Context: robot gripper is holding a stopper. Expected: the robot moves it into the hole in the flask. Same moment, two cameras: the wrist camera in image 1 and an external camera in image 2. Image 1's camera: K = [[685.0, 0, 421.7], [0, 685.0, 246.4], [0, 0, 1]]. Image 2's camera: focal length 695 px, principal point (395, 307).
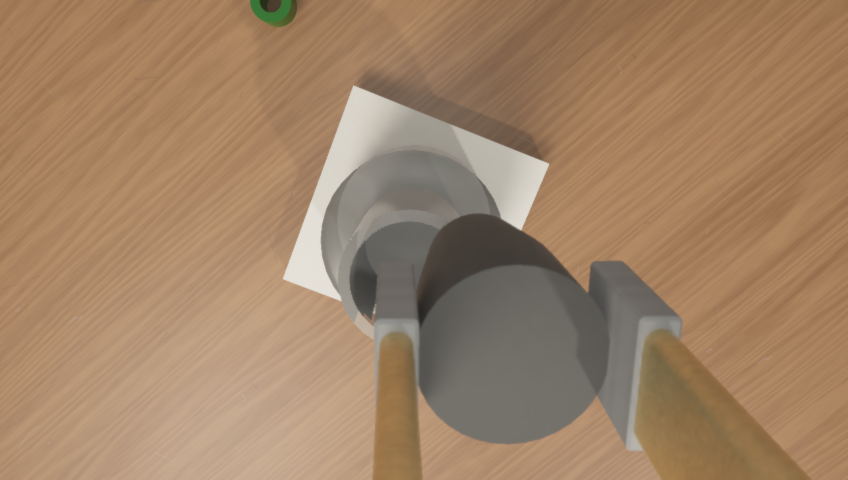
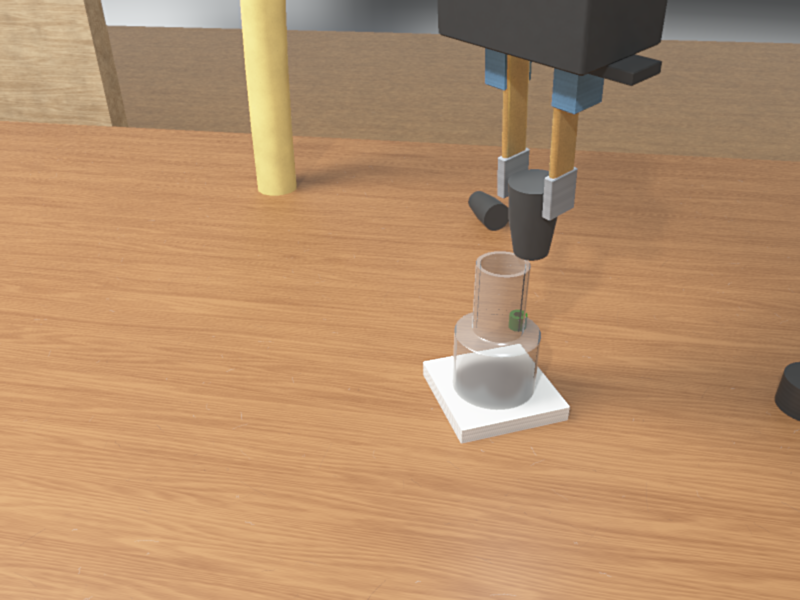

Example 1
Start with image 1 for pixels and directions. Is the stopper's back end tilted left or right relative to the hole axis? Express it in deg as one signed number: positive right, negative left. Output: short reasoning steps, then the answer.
Tip at (476, 261)
30 mm back along its center line: (497, 316)
If it were straight, that would be at (490, 297)
The difference has a component of 7.0 px right
At about 5.88 px/mm, that's 7.0 / 5.88 = 1.2 mm
Its back end leans asin(1.2 / 30) = 2° that way, so its tip points left
Answer: 2

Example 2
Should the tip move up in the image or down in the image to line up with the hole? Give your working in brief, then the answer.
Tip at (476, 261), hole at (409, 280)
Gap along the axis ≈ 12.5 mm
Pushed straight in, it lands at (472, 250)
Its miss has a component of 30.4 px up in the image
Scale that way ≈ 4.23 px/mm
Offset = 30.4 / 4.23 = 7.2 mm
Answer: down

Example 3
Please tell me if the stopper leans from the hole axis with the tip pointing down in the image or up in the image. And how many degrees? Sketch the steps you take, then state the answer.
Tip at (476, 261)
30 mm back along its center line: (497, 316)
If it were straight, that would be at (490, 297)
The difference has a component of 19.5 px down in the image
At about 5.69 px/mm, that's 19.5 / 5.69 = 3.4 mm
Its back end leans asin(3.4 / 30) = 7° that way, so its tip points up in the image
Answer: 7° up
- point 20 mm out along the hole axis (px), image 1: (407, 303)
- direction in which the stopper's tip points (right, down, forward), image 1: [-0.04, -0.29, 0.96]
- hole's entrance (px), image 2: (503, 263)
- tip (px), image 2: (531, 250)
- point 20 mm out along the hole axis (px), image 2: (505, 234)
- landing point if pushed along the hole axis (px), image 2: (529, 269)

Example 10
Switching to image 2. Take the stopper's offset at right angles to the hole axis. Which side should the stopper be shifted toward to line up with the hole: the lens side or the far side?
the far side

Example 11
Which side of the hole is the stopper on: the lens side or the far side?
the lens side
